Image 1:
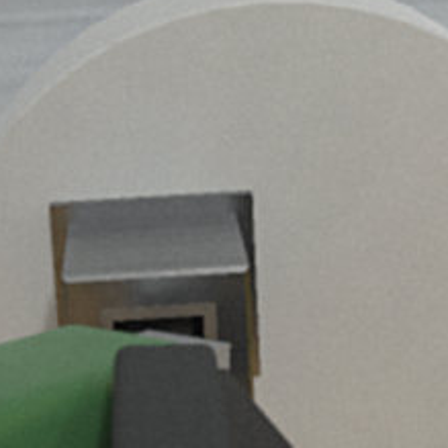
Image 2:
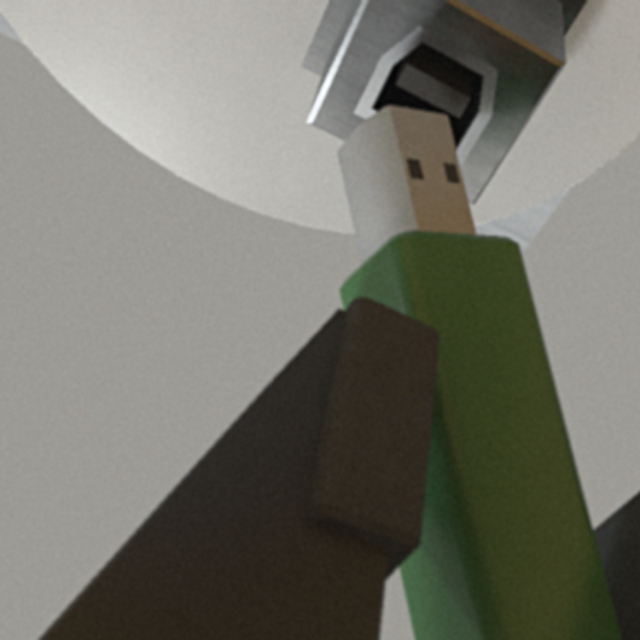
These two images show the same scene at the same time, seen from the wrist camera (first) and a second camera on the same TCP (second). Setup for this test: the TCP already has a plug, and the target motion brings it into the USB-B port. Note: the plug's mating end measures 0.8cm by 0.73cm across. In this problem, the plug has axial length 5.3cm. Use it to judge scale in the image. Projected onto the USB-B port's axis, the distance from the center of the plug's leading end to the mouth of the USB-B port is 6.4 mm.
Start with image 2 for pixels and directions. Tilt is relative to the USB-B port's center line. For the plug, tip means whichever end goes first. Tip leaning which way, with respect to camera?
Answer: Toward the camera.
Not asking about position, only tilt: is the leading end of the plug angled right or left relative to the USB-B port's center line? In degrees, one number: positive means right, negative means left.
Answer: -20
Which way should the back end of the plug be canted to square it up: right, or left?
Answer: It should be canted left.
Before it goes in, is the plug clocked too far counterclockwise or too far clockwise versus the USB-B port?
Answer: clockwise
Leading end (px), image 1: (187, 379)
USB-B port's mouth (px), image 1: (160, 356)
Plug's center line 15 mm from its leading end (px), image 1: (102, 415)
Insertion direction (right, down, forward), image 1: [-0.01, -0.16, 0.99]
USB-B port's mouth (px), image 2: (433, 95)
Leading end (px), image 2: (397, 131)
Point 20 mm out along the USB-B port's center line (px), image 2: (415, 226)
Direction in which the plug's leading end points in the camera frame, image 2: [-0.24, -0.95, 0.19]
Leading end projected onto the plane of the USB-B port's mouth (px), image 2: (403, 95)
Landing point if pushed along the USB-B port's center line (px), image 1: (183, 342)
